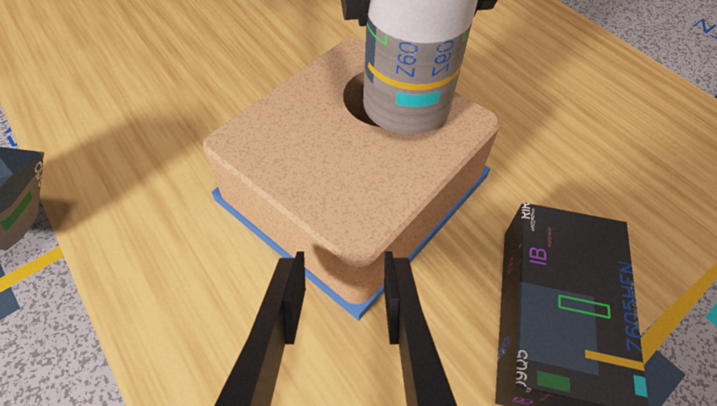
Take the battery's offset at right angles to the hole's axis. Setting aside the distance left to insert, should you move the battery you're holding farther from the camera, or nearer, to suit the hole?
Farther
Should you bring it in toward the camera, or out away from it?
Out away from it
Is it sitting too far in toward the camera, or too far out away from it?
Too far in toward the camera
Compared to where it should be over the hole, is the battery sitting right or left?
right
